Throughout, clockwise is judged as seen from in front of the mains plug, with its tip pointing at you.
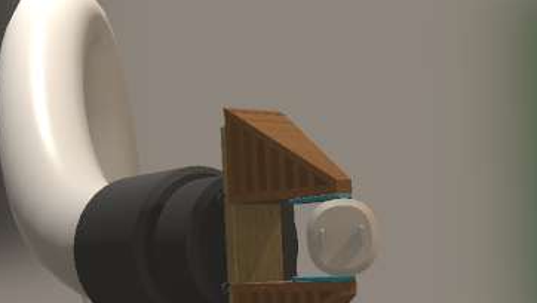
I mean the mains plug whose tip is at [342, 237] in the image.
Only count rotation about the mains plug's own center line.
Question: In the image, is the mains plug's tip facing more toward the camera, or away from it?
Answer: toward
